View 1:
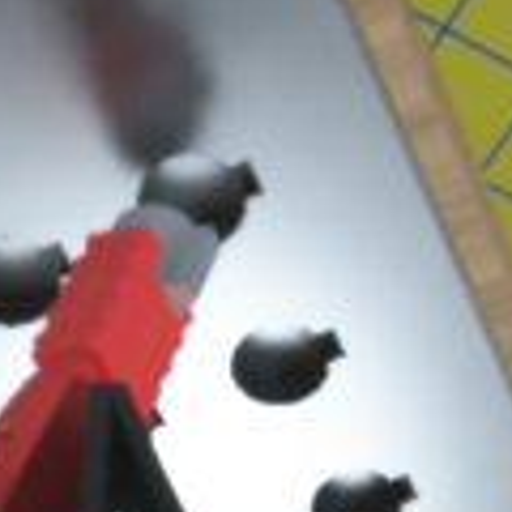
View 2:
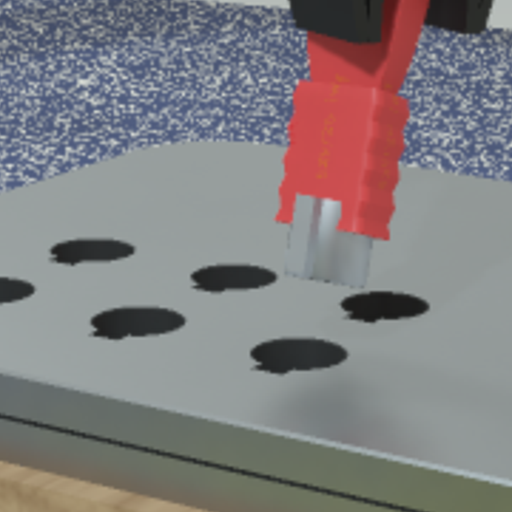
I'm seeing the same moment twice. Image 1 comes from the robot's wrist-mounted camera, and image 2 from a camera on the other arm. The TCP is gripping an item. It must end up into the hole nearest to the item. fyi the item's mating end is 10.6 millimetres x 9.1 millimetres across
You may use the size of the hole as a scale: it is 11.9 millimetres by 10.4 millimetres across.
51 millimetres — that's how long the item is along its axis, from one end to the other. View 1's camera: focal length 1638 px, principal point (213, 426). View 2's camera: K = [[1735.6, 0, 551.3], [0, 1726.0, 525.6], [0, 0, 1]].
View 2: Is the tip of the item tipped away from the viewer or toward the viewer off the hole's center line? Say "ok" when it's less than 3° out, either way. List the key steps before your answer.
If it were straight, the item would be seen about 73° from end-on
It's seen about 91° from end-on
Its rear end leans 91 - 73 = 18° away from the viewer, so its tip points toward the viewer
Final answer: toward

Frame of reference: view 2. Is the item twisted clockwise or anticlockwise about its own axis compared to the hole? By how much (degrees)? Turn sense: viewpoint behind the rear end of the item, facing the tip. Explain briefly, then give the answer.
Across its tip, its midline runs from (292, 276) to (357, 287)
Matched to the hole, that would run from (290, 276) to (359, 287)
So it's rolled about 5° clockwise
Final answer: clockwise, 5°

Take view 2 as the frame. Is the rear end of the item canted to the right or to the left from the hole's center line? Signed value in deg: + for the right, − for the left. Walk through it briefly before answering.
Tip at (324, 281)
20 mm back along its center line: (352, 99)
If it were straight, that would be at (324, 98)
The difference has a component of 28.8 px to the right
At about 9.45 px/mm, that's 28.8 / 9.45 = 3.0 mm
Its rear end leans asin(3.0 / 20) = 9° that way, so its tip points to the left
Final answer: 9

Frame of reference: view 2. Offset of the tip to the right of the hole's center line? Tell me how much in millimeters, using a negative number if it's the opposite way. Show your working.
Tip at (324, 281), hole at (299, 353)
Gap along the axis ≈ 7.9 mm
Pushed straight in, it lands at (324, 349)
Its miss has a component of 25.3 px to the right
Scale that way ≈ 9.08 px/mm
Offset = 25.3 / 9.08 = 2.8 mm
Final answer: 2.8

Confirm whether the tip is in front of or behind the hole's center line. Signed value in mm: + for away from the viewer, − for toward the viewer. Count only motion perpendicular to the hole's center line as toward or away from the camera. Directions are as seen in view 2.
1.4
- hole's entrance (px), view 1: (192, 203)
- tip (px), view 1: (160, 241)
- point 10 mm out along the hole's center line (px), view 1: (193, 256)
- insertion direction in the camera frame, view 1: [-0.03, -0.60, 0.80]
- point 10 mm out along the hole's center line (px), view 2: (298, 266)
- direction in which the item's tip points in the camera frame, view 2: [-0.16, 0.98, 0.11]
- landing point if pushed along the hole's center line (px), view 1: (160, 199)
